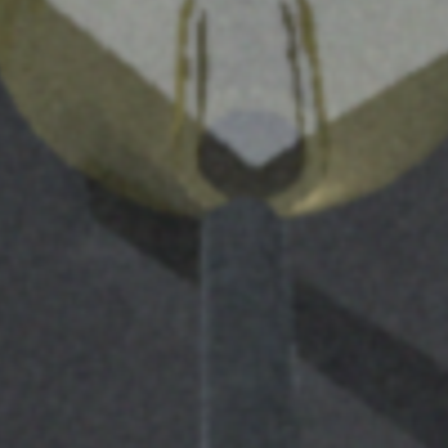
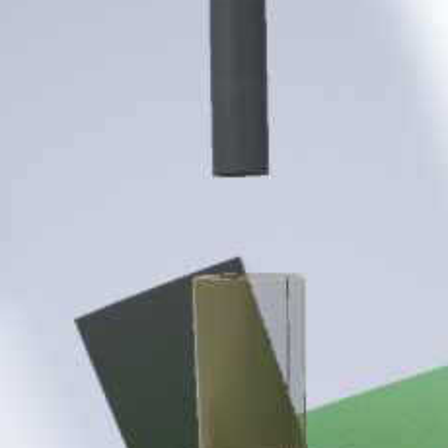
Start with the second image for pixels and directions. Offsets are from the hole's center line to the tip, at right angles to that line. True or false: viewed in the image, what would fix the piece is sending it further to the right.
True
